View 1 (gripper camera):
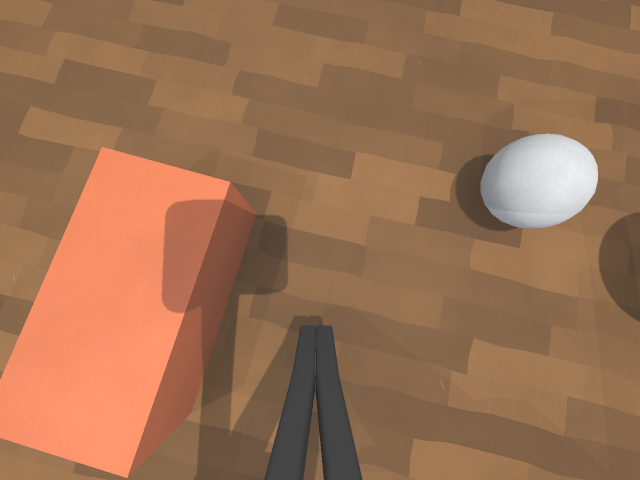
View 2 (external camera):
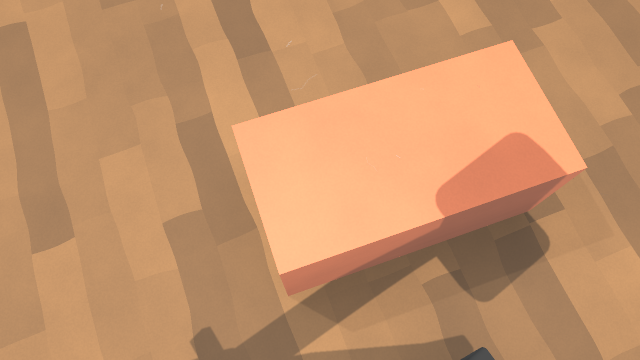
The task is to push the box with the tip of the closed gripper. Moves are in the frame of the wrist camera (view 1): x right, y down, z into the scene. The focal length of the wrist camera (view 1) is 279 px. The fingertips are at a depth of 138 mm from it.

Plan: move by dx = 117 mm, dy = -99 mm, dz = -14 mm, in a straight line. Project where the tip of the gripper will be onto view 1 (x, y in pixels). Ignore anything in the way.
(579, 125)

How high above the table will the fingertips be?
46 mm

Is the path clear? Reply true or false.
false

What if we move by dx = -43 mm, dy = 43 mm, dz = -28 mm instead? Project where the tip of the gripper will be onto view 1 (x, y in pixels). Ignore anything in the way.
(207, 470)

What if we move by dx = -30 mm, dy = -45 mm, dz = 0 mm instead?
(256, 244)
